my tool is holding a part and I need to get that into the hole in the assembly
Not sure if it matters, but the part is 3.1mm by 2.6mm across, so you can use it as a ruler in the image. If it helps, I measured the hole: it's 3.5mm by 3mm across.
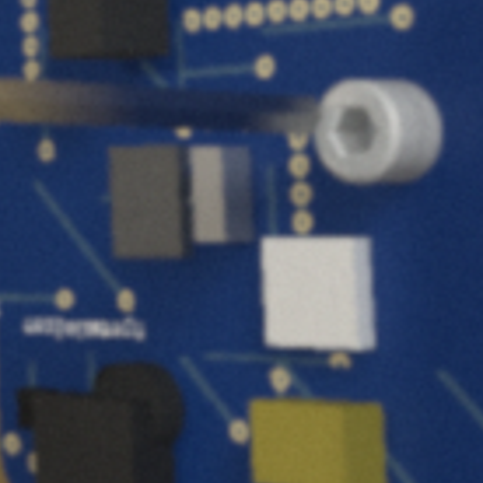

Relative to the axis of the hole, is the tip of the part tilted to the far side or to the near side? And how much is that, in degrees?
0 degrees
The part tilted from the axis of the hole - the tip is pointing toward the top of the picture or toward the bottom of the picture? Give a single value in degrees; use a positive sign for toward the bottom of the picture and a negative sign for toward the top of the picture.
1
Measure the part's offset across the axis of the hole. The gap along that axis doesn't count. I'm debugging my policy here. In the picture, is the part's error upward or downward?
Upward
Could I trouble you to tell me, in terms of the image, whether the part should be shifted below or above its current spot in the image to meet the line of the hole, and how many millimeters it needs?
Below, 1 mm
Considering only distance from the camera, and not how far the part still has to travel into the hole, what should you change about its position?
Move it closer to the camera
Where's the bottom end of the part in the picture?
(306, 115)
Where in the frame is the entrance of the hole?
(352, 131)
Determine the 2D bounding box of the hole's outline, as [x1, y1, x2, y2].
[332, 108, 372, 153]
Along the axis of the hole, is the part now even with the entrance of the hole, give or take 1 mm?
Yes
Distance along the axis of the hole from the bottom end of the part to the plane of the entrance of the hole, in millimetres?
0 mm
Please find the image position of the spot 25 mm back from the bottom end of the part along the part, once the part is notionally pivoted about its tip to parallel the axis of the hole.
(40, 112)
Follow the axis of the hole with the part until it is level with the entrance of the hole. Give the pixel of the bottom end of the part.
(308, 115)
